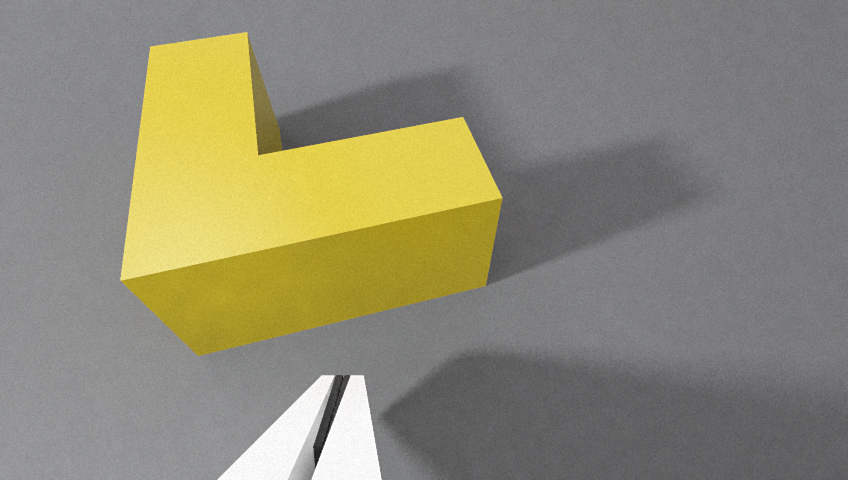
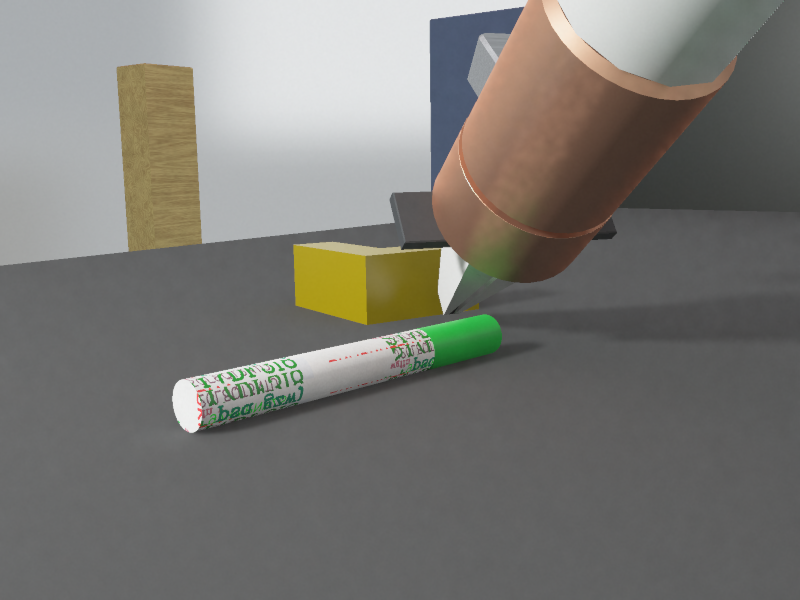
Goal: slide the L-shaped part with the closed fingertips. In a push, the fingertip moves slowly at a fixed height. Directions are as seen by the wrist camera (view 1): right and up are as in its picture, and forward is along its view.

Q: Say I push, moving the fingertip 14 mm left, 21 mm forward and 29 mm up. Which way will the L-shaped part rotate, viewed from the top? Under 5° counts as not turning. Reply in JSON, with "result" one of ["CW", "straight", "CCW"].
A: {"result": "straight"}

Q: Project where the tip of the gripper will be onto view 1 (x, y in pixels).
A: (303, 251)

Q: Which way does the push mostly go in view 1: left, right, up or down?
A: up

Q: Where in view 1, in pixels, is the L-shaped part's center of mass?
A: (281, 197)

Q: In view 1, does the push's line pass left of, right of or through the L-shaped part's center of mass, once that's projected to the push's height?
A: Through it

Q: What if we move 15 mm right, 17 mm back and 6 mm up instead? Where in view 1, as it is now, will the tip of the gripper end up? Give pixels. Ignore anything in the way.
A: (422, 397)

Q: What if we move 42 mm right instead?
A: (560, 400)
